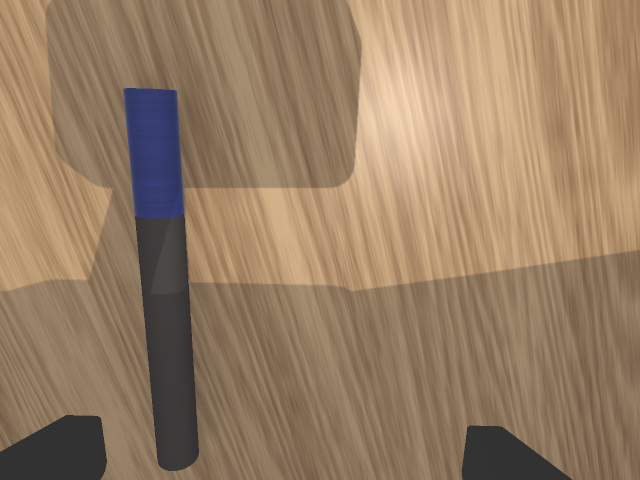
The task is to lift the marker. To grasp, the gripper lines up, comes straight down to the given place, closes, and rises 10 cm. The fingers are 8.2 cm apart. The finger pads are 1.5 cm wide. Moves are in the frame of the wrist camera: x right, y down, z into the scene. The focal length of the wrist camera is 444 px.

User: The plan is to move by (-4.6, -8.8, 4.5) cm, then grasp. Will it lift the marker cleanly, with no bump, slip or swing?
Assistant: Yes.

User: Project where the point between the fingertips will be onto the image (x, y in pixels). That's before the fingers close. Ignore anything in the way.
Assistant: (153, 114)

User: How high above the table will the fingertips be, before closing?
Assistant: 0.5 cm

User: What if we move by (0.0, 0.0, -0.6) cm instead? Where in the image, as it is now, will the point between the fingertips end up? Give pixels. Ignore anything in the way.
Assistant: (281, 457)

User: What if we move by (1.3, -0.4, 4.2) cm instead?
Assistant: (333, 371)

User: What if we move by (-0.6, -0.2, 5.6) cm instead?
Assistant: (278, 364)

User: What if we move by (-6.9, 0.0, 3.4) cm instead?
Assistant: (65, 393)
